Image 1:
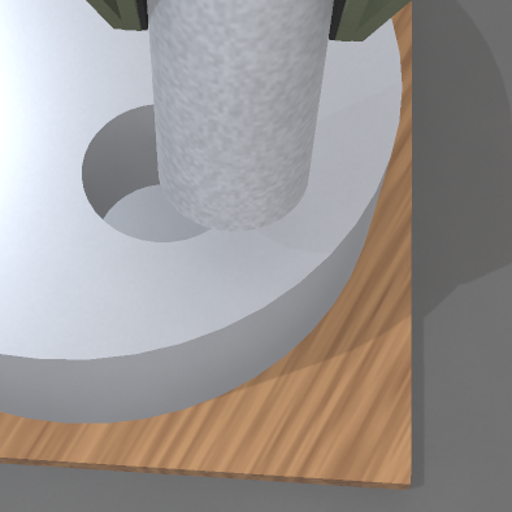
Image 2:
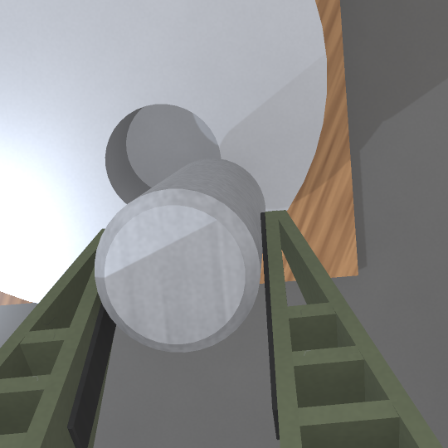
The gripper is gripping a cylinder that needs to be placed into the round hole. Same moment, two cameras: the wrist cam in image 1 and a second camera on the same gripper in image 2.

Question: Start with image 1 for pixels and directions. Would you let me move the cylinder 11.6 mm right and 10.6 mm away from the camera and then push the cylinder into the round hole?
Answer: No. That move goes the wrong way. Tilt the cylinder's back end 6° toward the camera, pivoting on its leading end. Shift the cylinder 11.6 mm left and 10.6 mm away from the camera. Then push it straight in.
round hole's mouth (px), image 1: x=163, y=171
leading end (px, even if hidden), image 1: x=233, y=179
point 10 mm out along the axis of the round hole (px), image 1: x=161, y=132
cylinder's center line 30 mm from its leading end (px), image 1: x=239, y=15
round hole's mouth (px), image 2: x=163, y=162
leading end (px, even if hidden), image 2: x=213, y=209
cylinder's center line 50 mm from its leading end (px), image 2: x=178, y=269
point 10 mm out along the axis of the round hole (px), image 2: x=156, y=170
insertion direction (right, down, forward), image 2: [0.02, -0.18, 0.98]
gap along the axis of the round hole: 12.2 mm
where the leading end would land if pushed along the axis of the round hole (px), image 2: x=217, y=195
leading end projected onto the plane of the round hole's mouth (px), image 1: x=230, y=223
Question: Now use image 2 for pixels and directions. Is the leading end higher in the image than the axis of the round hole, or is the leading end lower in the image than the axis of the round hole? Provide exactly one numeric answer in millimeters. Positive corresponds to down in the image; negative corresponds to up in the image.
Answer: 8.5
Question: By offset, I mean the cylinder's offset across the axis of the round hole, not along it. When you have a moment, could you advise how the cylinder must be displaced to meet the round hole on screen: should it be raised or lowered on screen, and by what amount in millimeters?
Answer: Raised, 8.5 mm
